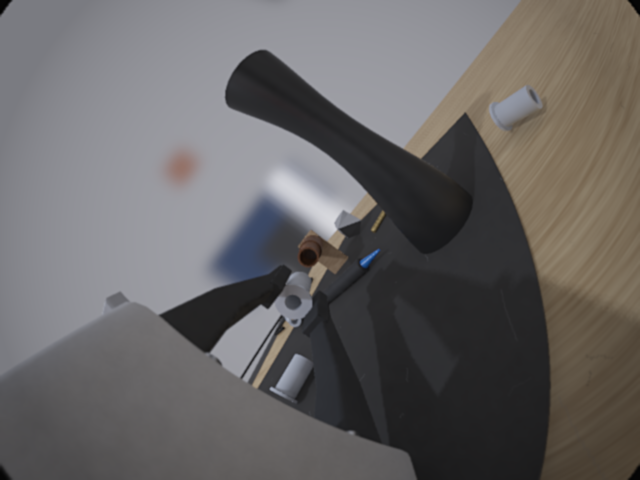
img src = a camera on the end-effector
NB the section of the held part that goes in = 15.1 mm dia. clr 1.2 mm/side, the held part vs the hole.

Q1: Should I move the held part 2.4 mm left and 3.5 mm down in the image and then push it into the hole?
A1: Yes. It's already straight, so go ahead.
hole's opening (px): (308, 257)
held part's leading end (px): (300, 282)
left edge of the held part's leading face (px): (288, 282)
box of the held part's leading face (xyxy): [288, 271, 311, 293]
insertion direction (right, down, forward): [0.04, -0.18, 0.98]
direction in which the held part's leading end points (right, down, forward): [0.04, -0.18, 0.98]

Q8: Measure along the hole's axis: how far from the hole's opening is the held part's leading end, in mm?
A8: Hard to tell from this far: probably 68 to 93 mm. A closer look would help.
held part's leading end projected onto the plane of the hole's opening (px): (310, 253)
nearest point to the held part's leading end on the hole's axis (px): (296, 287)
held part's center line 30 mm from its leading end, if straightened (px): (293, 301)
